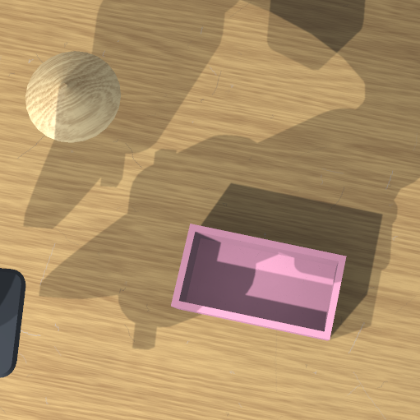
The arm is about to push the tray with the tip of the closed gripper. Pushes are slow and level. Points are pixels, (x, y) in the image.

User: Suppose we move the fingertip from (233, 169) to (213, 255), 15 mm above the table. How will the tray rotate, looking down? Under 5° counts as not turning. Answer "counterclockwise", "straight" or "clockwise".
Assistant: counterclockwise
